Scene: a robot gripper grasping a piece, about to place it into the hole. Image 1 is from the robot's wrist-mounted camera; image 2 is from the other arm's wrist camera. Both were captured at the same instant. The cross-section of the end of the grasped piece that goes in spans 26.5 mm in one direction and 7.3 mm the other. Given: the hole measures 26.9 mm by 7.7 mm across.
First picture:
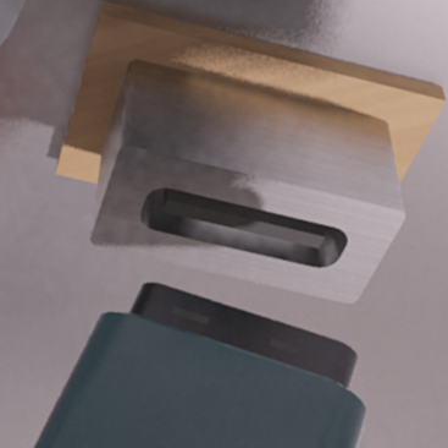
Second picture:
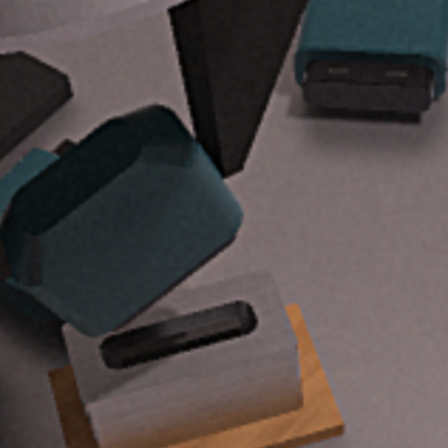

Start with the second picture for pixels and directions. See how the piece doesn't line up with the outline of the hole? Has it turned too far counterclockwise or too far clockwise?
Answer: counterclockwise
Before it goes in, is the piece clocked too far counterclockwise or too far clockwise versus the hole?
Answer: counterclockwise
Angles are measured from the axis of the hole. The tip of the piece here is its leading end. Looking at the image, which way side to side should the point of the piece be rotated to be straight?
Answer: Left
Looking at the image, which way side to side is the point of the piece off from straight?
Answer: Right
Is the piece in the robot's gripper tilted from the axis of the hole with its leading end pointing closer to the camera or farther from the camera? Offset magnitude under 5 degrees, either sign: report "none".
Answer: farther
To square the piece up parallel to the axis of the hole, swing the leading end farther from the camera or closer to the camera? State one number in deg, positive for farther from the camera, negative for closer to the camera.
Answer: -16
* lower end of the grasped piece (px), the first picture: (246, 326)
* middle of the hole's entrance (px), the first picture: (244, 228)
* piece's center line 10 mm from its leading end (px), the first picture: (217, 398)
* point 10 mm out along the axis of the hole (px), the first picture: (245, 286)
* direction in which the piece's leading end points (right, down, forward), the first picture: [0.39, -0.71, 0.58]
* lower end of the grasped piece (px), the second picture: (164, 271)
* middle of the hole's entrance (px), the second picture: (178, 334)
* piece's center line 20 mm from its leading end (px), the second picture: (117, 220)
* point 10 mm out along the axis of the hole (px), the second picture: (170, 297)
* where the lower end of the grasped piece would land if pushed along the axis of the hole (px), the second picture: (178, 334)
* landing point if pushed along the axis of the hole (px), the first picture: (244, 228)
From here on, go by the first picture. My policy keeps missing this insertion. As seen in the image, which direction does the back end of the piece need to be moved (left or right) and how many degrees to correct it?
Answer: Right, 20 degrees
